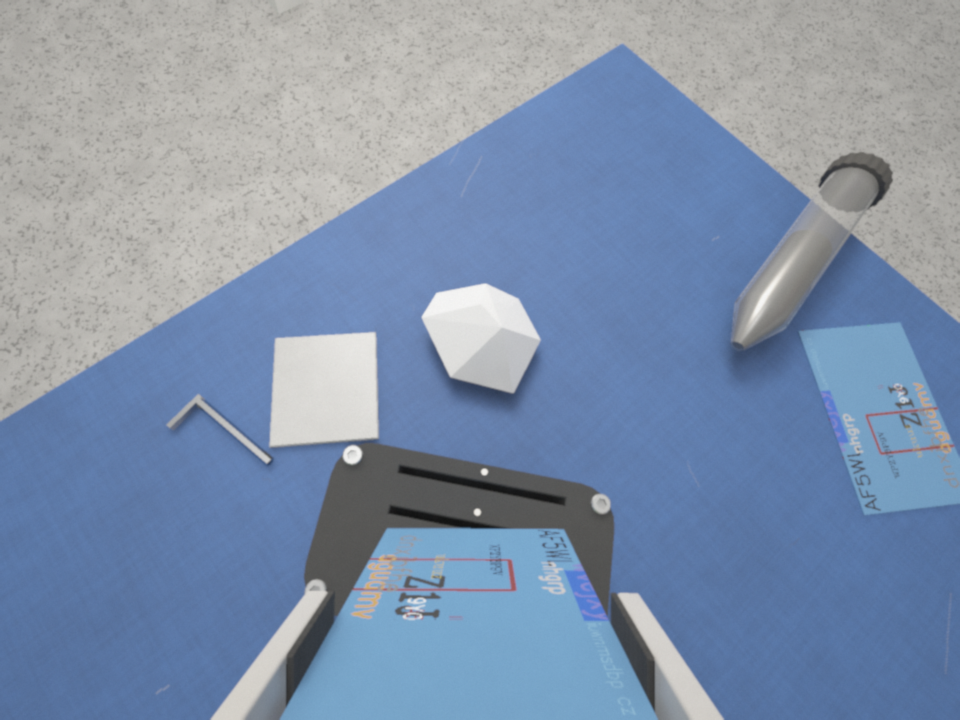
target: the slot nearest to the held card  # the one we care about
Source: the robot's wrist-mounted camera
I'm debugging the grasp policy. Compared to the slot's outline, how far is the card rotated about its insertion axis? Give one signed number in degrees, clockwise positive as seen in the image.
-10.8°
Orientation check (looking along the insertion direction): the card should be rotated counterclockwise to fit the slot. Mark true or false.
False
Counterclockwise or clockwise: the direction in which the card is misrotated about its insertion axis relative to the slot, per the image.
counterclockwise
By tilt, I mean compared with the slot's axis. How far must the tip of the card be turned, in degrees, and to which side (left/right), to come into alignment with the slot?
3.6 degrees, left
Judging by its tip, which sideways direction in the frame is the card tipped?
Right
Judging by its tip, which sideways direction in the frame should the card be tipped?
Left
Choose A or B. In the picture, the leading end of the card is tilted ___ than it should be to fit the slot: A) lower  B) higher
B
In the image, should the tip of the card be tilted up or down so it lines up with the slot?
down
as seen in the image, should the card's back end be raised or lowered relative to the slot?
it should be raised.
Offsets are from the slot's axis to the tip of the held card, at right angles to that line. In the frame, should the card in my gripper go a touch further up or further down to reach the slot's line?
up
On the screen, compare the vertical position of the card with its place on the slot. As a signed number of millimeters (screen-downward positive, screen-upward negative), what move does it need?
-1 mm
